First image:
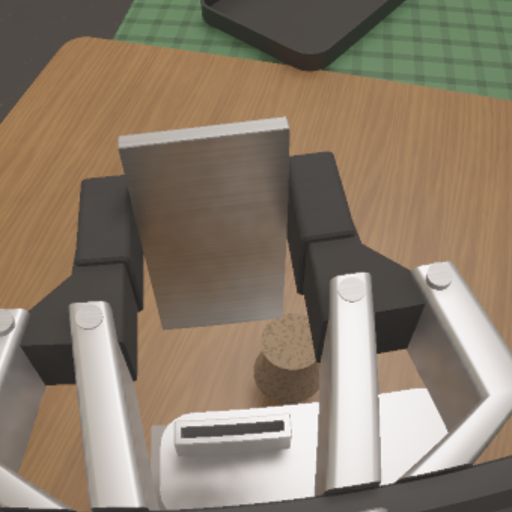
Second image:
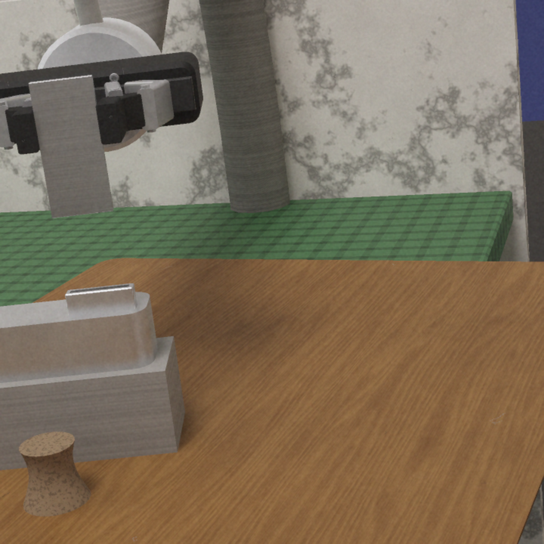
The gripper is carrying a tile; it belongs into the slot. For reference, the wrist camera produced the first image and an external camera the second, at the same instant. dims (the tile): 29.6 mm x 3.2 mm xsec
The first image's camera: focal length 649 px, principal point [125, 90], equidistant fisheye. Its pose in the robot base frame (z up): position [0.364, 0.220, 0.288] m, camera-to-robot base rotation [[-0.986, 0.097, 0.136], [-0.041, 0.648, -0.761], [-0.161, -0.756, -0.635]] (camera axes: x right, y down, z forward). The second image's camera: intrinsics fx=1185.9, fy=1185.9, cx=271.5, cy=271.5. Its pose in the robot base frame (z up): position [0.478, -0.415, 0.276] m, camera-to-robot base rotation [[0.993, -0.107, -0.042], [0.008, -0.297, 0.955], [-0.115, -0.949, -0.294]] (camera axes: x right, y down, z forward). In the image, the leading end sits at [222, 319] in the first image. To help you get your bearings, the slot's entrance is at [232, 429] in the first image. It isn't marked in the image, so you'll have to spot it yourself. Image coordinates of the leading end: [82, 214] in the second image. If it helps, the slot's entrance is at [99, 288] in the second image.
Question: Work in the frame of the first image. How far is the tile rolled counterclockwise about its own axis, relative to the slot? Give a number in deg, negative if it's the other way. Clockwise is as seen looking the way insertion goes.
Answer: 1.8

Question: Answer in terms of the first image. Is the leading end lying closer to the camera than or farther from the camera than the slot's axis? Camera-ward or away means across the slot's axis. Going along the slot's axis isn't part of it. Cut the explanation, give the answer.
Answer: farther

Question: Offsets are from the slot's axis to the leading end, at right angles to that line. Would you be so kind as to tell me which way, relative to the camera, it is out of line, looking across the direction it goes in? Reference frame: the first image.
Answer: Away from the camera
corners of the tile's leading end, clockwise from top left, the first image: [162, 319], [280, 307], [282, 318], [162, 330]
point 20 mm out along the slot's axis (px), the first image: [230, 405]
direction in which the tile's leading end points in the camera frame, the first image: [0.16, 0.76, 0.63]
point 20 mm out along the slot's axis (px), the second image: [93, 251]
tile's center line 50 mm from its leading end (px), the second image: [65, 111]
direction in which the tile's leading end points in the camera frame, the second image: [0.11, 0.95, 0.29]
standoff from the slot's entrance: 43 mm
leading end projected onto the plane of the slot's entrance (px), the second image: [96, 297]
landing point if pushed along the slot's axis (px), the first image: [227, 386]
